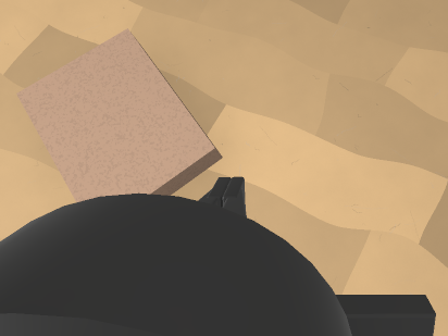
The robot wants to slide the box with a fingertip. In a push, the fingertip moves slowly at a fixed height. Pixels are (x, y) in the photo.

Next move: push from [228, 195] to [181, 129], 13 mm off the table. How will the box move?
It slides, and turns counterclockwise by about 15° (seen from above).
